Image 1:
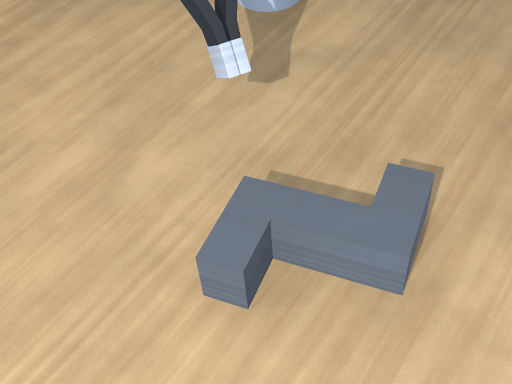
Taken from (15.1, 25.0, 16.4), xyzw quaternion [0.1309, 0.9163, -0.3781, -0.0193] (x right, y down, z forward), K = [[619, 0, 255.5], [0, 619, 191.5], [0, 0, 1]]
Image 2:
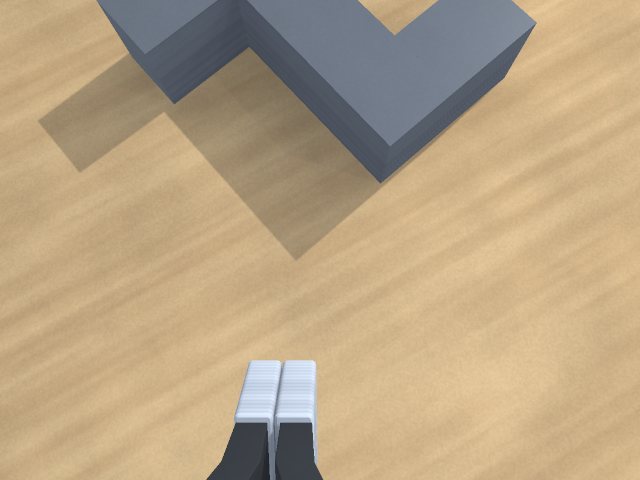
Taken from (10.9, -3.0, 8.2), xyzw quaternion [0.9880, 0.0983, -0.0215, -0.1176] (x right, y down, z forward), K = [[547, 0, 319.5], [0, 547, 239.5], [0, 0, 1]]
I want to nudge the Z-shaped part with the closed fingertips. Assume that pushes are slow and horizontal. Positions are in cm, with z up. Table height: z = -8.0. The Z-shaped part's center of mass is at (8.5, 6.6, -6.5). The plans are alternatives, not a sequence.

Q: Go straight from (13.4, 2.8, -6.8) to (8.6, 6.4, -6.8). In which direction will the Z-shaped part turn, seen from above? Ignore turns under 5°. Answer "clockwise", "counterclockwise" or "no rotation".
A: no rotation

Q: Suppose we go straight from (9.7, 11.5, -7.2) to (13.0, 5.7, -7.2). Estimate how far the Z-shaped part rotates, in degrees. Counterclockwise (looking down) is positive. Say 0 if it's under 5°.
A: -36

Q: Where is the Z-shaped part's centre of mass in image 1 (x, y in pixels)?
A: (320, 233)

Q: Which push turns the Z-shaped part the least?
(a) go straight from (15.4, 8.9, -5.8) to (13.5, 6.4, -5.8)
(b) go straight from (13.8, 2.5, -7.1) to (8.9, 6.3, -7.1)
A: (b)

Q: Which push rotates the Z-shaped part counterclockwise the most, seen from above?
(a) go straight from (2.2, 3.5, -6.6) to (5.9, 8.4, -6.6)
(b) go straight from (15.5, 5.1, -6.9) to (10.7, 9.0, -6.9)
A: (b)
